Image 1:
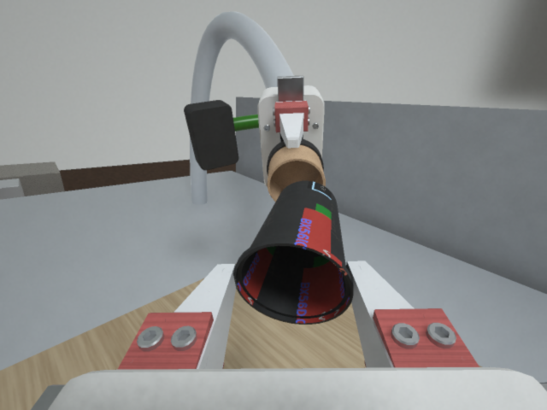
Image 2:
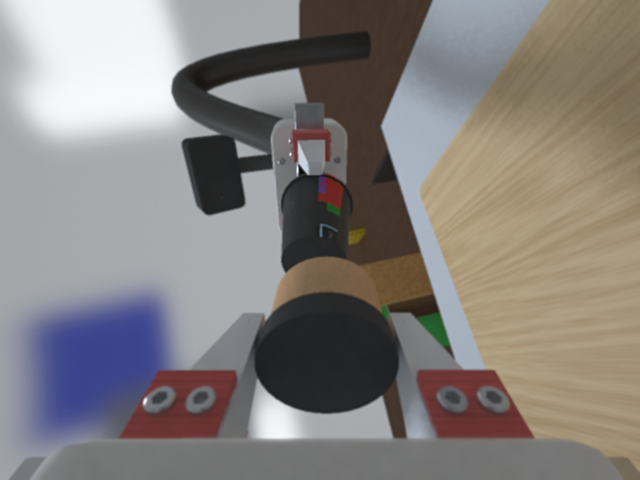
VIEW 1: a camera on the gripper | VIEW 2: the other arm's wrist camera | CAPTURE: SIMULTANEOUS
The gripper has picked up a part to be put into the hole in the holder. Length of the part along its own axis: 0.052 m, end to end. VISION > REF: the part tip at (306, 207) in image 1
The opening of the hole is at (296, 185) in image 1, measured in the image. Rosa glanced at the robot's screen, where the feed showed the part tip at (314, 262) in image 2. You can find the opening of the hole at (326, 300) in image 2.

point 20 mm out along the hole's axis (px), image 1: (297, 202)
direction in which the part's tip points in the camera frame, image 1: [0.19, -0.57, 0.80]
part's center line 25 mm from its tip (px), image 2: (315, 231)
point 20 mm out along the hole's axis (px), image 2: (326, 270)
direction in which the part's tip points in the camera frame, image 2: [0.00, 0.62, -0.79]
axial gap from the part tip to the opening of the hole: 33.1 mm
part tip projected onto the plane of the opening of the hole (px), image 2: (311, 309)
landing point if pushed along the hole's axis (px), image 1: (302, 177)
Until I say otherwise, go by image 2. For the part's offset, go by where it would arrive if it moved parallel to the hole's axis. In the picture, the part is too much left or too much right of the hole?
Too much left
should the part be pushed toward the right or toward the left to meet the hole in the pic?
toward the right
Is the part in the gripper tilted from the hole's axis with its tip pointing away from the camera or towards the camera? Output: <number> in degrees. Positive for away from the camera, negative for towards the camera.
10
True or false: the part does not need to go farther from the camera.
True
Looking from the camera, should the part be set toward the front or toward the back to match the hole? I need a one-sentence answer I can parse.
It should be set toward the front.
